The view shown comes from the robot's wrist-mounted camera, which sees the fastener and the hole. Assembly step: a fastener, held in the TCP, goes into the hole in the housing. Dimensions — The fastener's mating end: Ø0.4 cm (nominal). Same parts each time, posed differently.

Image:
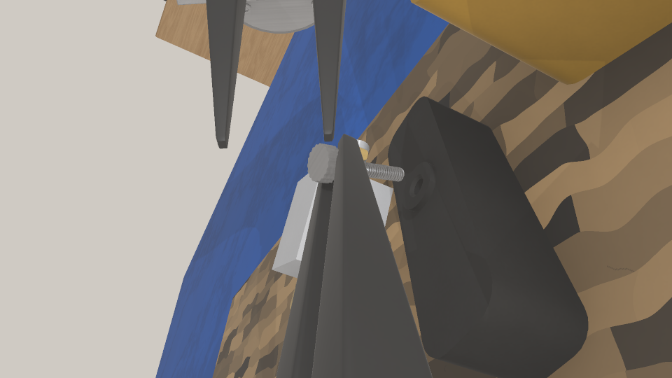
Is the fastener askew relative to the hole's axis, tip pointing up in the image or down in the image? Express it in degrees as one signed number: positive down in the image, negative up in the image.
-11

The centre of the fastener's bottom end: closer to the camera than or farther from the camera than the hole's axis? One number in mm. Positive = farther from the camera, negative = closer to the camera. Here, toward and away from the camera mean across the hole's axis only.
1.6
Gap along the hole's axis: 5.1 mm

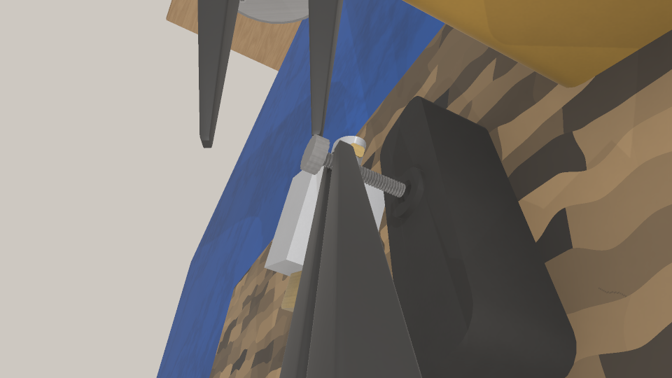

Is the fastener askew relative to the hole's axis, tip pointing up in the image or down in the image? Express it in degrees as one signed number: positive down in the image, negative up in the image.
0

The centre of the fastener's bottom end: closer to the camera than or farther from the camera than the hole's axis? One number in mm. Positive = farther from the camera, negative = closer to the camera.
0.0
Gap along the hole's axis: 0.7 mm

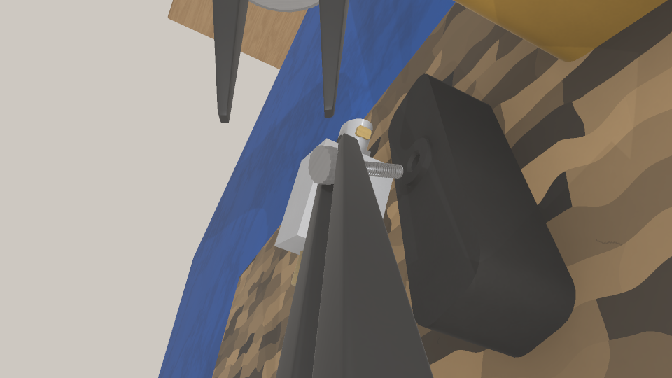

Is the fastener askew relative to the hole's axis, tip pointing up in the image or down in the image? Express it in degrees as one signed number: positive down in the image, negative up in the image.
-13
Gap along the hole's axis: 2.8 mm
